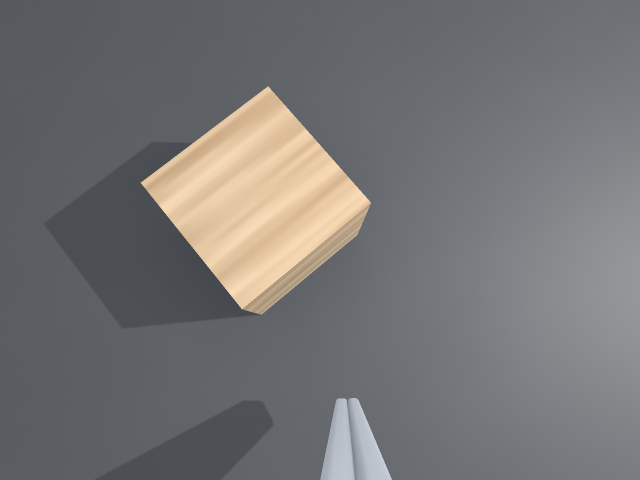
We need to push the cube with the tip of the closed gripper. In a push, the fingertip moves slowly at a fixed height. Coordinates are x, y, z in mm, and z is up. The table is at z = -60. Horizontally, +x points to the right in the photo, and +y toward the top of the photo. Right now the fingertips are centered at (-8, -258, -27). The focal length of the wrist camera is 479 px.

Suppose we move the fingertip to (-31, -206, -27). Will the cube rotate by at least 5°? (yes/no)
no
